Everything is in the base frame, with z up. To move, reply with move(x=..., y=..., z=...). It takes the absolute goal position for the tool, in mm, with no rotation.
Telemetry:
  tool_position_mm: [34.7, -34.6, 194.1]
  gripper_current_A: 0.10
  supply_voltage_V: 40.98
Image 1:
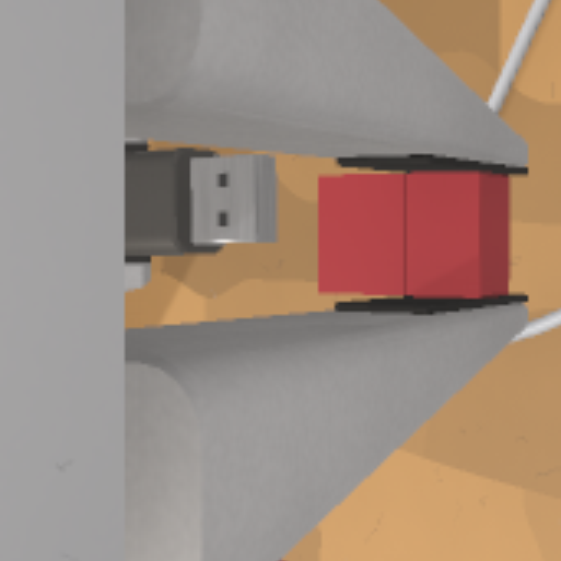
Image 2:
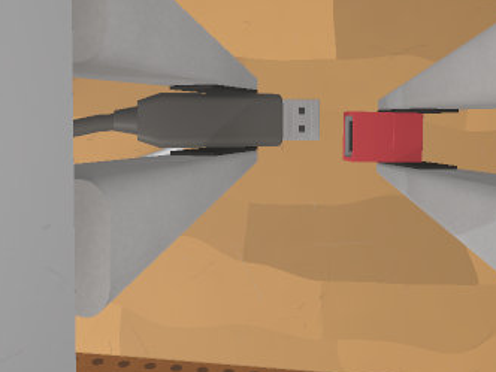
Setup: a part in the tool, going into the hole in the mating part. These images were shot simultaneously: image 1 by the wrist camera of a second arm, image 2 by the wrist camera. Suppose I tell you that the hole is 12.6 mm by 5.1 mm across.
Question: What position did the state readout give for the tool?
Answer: [34.7, -34.6, 194.1]

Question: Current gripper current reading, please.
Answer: 0.10 A
